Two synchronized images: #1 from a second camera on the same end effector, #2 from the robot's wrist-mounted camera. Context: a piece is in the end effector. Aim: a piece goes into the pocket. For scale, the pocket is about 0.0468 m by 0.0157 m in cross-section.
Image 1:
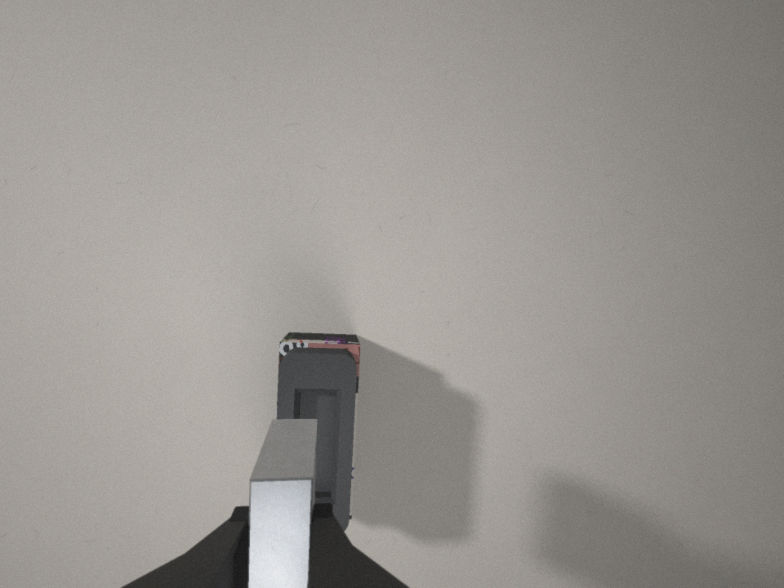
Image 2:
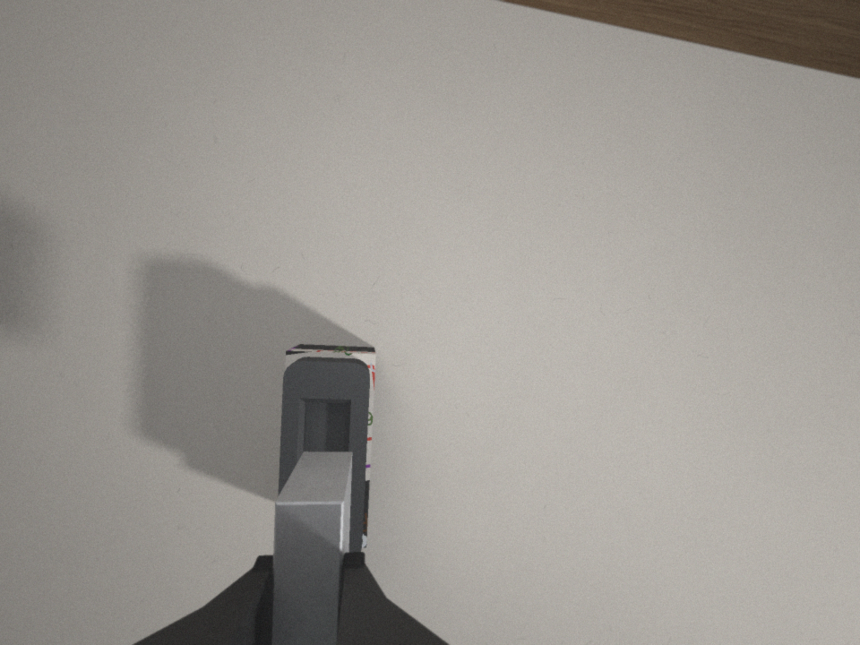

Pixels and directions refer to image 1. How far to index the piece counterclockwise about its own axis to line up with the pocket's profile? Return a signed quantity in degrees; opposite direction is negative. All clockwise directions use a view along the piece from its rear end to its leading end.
-1

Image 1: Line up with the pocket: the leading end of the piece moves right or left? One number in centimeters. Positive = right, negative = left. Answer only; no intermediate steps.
+0.57

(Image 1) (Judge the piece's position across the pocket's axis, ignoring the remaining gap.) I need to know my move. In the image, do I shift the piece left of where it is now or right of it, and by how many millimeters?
Right of it, 5.7 mm

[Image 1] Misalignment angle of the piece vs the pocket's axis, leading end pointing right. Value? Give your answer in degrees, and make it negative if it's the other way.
-1

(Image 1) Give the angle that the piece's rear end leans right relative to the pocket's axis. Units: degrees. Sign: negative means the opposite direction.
+1

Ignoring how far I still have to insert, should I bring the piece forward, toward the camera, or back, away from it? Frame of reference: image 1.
I should bring it back.

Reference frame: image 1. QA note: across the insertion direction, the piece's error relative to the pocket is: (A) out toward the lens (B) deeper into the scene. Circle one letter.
A

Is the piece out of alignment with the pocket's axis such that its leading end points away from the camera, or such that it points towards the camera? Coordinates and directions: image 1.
Towards

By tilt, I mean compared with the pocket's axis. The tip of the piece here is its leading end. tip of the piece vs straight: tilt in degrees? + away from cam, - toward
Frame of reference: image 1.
-2°

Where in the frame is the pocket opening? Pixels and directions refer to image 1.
(315, 447)

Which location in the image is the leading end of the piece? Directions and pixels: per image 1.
(293, 486)

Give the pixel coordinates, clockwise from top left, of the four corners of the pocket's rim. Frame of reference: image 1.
(299, 393), (336, 393), (331, 499), (294, 500)

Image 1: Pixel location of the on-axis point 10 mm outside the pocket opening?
(314, 456)

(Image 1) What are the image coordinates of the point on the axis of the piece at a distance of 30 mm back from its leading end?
(283, 548)

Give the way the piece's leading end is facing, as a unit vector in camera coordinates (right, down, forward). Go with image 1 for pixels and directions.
[-0.16, -0.07, 0.99]

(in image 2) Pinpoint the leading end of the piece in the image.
(325, 527)

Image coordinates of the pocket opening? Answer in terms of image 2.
(322, 463)

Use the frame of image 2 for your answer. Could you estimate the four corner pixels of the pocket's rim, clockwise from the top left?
(304, 403), (345, 404), (340, 522), (299, 522)

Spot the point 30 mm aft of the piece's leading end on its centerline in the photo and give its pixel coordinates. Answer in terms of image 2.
(311, 585)

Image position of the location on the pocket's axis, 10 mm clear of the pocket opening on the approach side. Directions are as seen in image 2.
(319, 472)

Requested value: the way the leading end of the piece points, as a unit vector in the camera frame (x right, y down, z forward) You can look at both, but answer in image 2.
[-0.13, -0.01, 0.99]

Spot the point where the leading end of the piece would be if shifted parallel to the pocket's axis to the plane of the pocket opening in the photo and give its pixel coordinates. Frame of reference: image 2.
(335, 474)

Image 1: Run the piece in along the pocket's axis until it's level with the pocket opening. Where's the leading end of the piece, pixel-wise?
(303, 436)

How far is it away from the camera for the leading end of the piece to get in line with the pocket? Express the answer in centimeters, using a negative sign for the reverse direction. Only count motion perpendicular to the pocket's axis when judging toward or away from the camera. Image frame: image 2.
-0.33

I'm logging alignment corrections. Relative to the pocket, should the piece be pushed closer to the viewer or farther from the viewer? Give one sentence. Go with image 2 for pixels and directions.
It should be pushed closer to the viewer.
